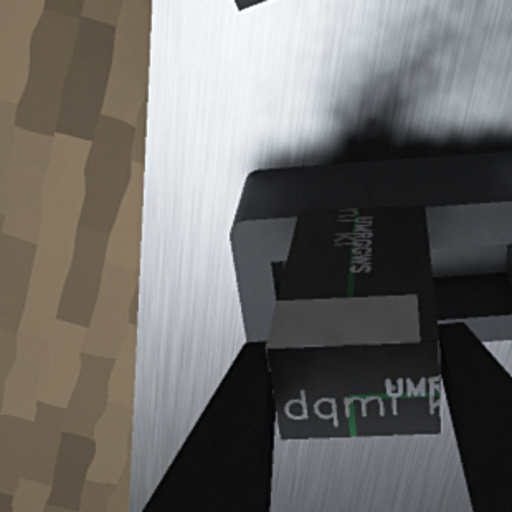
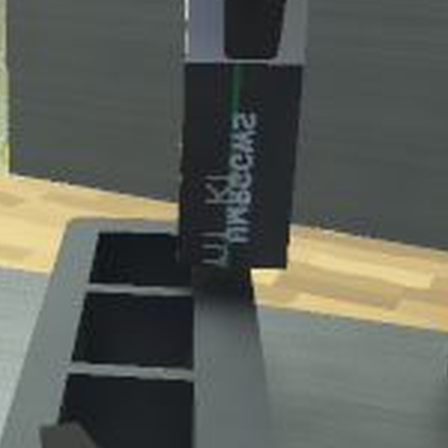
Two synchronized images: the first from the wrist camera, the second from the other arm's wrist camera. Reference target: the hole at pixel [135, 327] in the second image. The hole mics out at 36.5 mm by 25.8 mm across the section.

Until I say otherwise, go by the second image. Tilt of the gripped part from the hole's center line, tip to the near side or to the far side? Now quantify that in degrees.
Near side, 3°
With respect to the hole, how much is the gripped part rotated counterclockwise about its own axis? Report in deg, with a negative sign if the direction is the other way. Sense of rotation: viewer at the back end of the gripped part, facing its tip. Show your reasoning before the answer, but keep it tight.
Across its tip, its midline runs from (177, 241) to (280, 245)
Matched to the hole, that would run from (177, 241) to (280, 245)
So it's rolled about 0°
=> 0
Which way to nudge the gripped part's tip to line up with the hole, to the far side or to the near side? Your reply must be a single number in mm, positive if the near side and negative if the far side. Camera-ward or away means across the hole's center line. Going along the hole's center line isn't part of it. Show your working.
The second image: tip at (228, 243), hole at (135, 327)
The first image: tip at (364, 246), hole at (465, 283)
Let g be the gap along the axis, d the offset away from the second image's camera, and s the offset to the right in the second image
s ≈ 20.4 mm
In the second image it looks 21.5 mm out along the axis: 0.9 g + 0.44 d - 0.02 s = 21.5
In the first image it looks -24.7 mm across the axis (right is positive): -0.97 d + 0.25 s = -24.7
Solving: g = 9.3 mm, d = 30.7 mm
=> 30.7
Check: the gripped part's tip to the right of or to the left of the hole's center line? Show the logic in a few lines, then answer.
Tip at (228, 243), hole at (135, 327)
Gap along the axis ≈ 9.2 mm
Pushed straight in, it lands at (225, 277)
Its miss has a component of 87.2 px right
Scale that way ≈ 4.29 px/mm
Offset = 87.2 / 4.29 = 20.3 mm
=> Right
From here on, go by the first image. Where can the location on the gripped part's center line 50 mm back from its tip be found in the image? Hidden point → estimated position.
(358, 351)
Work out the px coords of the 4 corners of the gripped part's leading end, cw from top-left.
(298, 210), (425, 204), (427, 280), (307, 285)
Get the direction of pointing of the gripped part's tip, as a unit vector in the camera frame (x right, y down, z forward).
[0.01, -0.43, 0.90]
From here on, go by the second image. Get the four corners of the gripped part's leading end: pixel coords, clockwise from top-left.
(177, 220), (274, 223), (286, 270), (176, 265)
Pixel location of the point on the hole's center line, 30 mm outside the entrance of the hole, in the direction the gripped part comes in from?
(139, 201)
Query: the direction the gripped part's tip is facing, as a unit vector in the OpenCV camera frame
[0.01, 0.95, 0.33]
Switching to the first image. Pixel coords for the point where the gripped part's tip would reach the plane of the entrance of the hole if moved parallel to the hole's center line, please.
(363, 231)
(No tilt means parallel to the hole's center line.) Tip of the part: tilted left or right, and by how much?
Right by 3°
